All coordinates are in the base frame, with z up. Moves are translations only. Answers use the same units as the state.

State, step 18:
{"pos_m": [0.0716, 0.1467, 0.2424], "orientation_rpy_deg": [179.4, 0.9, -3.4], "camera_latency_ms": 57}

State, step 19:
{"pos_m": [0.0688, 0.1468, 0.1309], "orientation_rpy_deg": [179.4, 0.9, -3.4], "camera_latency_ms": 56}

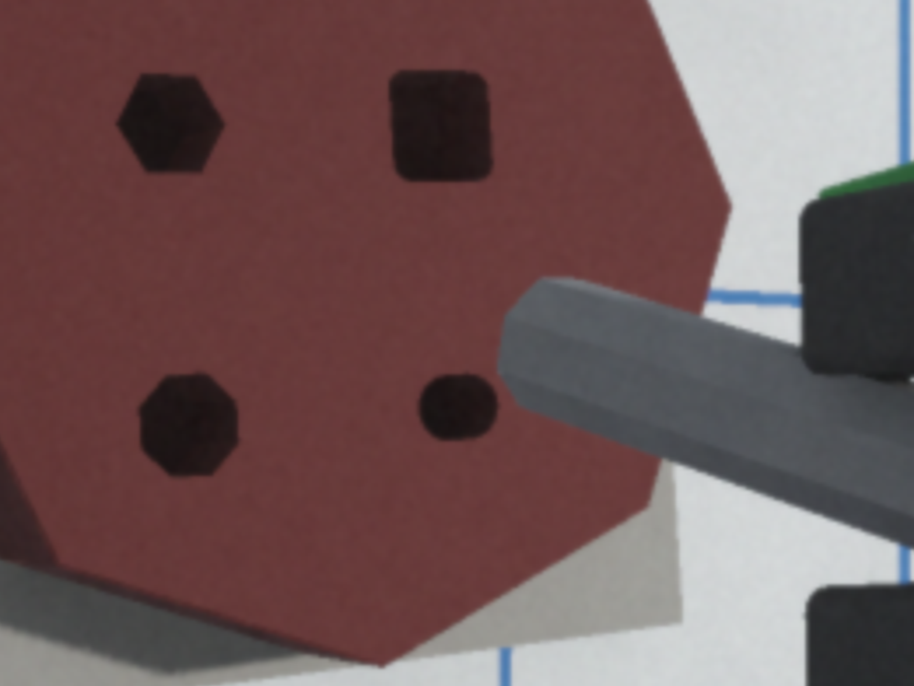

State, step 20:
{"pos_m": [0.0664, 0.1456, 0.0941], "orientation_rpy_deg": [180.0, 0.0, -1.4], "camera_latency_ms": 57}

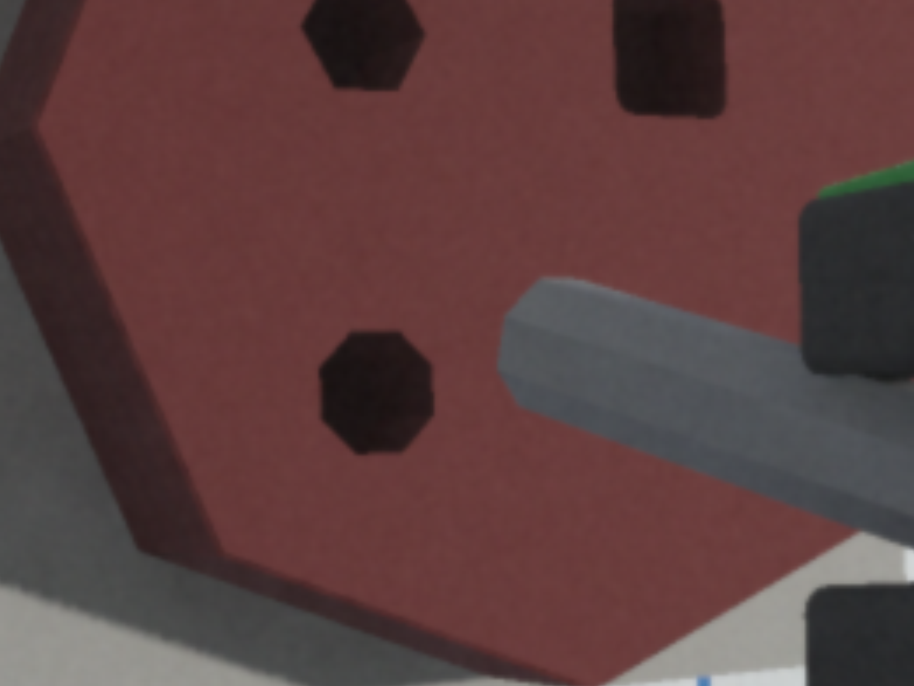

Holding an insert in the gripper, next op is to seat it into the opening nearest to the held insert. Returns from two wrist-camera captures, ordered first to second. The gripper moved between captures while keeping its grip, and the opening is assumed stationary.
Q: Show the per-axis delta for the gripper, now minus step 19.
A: [-0.0024, -0.0012, -0.0368]

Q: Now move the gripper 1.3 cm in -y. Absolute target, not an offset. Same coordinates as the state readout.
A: [0.0664, 0.1326, 0.0941]
